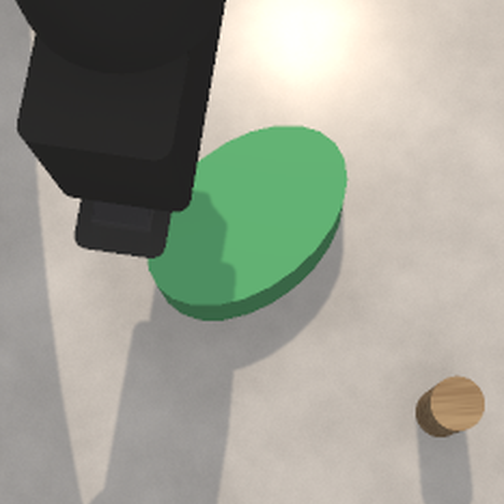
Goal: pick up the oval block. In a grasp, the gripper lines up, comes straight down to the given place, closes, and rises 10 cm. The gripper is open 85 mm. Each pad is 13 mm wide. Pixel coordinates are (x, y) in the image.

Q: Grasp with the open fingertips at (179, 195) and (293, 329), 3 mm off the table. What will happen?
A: It's held firmly, and lifts cleanly.
